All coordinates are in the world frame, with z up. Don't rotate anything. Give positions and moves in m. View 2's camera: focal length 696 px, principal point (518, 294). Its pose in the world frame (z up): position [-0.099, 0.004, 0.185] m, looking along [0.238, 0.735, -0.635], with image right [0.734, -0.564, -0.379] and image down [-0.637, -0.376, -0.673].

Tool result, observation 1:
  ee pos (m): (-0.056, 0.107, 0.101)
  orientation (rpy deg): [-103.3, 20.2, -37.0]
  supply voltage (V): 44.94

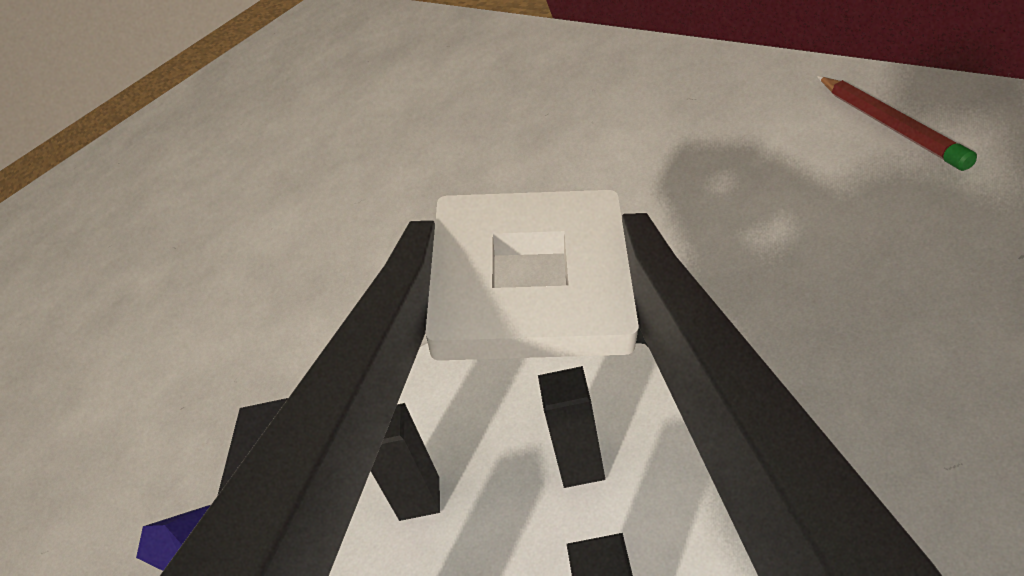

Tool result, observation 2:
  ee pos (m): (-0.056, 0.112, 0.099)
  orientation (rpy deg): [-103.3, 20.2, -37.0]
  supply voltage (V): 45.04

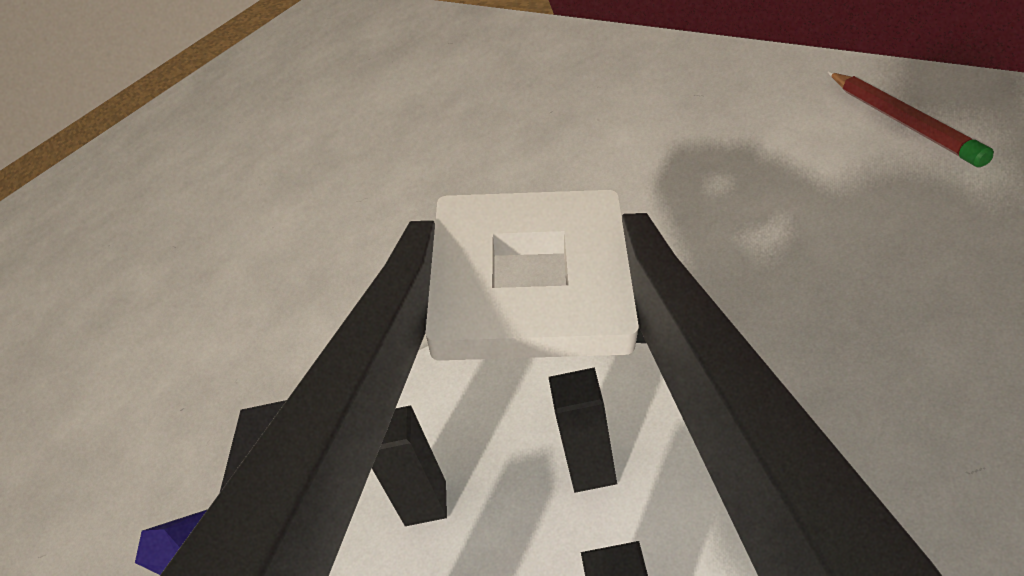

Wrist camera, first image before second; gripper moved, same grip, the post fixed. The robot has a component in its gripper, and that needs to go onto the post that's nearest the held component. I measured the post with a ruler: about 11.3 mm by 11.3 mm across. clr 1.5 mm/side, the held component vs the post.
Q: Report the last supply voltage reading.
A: 45.04 V

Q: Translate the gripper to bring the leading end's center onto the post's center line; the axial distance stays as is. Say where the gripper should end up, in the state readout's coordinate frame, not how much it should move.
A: (-0.053, 0.109, 0.098)

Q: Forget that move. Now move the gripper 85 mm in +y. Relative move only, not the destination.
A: (0.000, 0.085, 0.000)

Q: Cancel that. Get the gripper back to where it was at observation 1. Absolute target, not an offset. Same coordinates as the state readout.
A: (-0.056, 0.107, 0.101)
